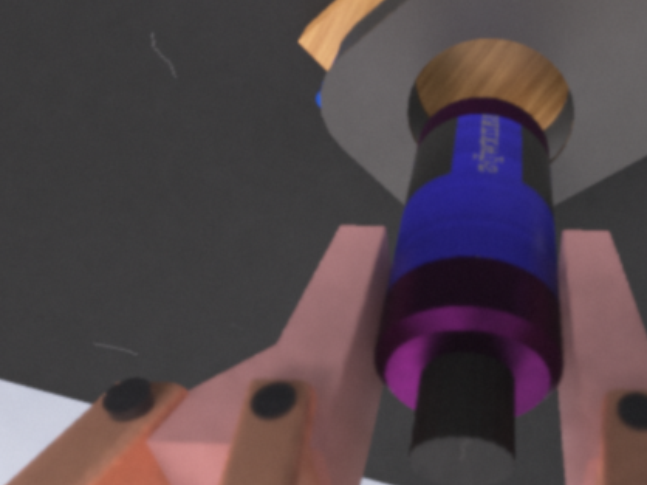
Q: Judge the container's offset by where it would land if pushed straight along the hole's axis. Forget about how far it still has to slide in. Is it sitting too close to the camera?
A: No

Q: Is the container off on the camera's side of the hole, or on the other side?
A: the other side

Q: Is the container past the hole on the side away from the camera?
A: Yes

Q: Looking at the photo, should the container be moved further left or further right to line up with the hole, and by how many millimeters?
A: Further right, 1 mm

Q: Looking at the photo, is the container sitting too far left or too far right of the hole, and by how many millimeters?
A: Too far left, 1 mm
